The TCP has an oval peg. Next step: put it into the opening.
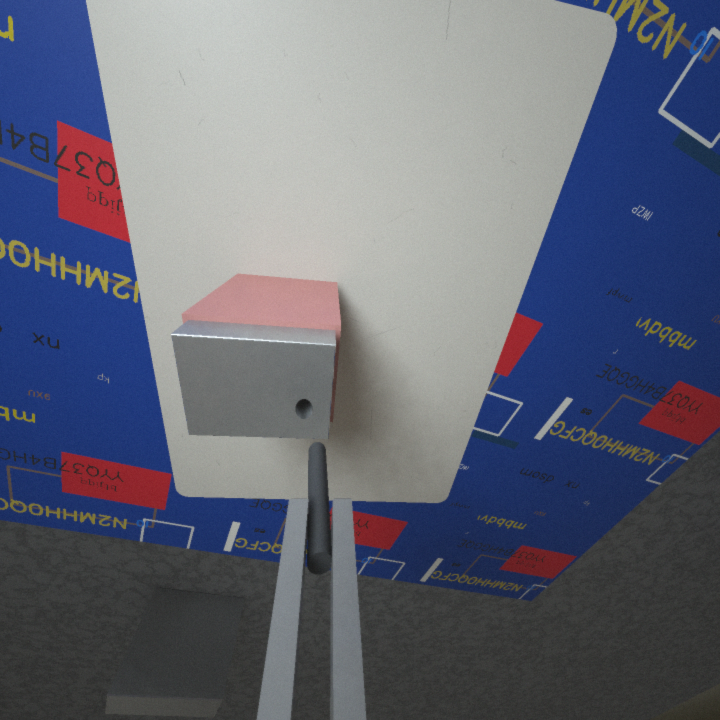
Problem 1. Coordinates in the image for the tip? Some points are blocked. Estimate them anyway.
(317, 451)

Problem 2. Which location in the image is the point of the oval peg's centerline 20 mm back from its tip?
(318, 488)

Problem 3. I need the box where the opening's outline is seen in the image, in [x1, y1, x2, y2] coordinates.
[295, 399, 312, 419]

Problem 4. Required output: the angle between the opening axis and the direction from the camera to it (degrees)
35

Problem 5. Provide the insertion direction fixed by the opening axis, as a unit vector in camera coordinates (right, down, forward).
[-0.08, -0.45, 0.89]

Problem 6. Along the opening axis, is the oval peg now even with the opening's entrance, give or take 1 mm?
no

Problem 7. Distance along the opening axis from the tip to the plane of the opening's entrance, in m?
0.0202 m

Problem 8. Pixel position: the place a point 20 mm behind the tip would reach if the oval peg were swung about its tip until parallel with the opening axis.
(315, 488)

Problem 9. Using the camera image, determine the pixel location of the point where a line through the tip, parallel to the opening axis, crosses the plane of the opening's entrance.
(318, 423)

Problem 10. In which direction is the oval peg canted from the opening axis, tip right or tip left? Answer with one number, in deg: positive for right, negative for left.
-3

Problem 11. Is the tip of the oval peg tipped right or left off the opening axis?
left

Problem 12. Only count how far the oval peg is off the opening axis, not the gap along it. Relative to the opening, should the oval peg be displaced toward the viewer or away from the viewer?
Toward the viewer

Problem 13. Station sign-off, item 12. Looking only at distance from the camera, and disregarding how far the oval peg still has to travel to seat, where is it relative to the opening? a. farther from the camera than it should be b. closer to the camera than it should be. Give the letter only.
a

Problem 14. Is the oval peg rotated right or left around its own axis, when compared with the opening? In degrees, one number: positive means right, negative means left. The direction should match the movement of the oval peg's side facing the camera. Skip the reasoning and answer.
-1

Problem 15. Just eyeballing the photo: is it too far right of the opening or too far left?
It's too far right.

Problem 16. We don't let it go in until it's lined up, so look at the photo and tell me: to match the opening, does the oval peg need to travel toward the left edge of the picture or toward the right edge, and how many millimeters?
Toward the left edge, 7.8 mm
